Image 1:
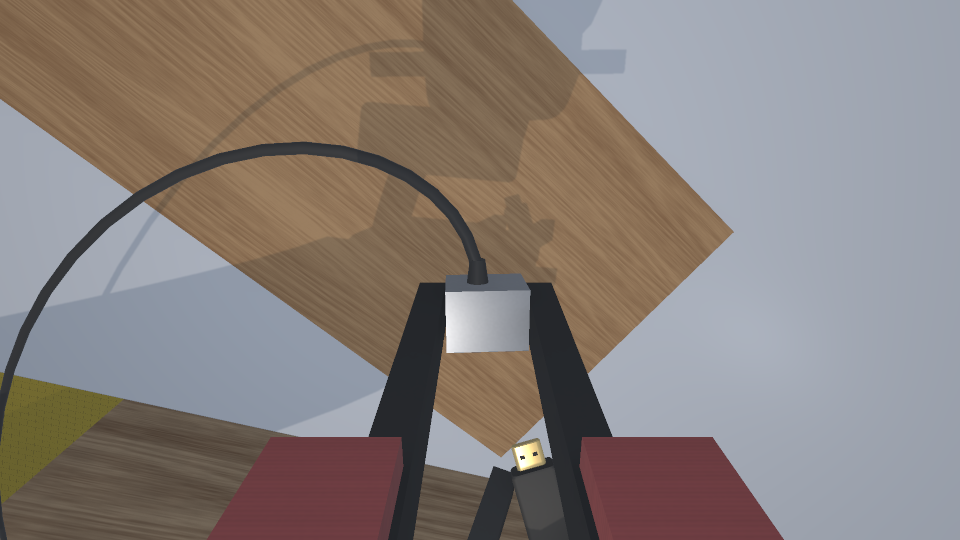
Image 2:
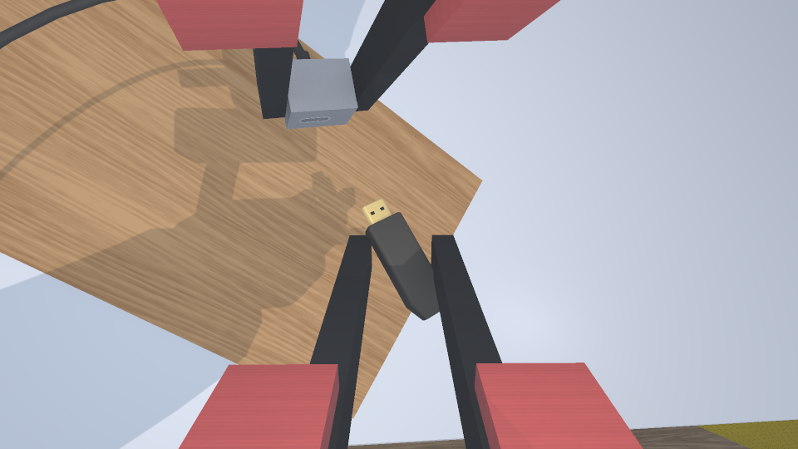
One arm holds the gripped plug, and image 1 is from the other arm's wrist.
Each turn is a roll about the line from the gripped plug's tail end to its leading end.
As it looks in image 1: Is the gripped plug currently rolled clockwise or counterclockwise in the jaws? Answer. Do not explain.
counterclockwise
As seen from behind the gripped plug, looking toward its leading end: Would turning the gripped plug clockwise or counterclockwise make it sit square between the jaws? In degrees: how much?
counterclockwise, 16°
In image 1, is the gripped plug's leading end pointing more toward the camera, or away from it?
toward
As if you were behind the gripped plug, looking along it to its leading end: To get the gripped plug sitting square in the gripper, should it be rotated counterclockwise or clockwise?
counterclockwise
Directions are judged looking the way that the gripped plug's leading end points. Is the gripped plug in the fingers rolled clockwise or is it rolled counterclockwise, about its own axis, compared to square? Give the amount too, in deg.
clockwise, 16°
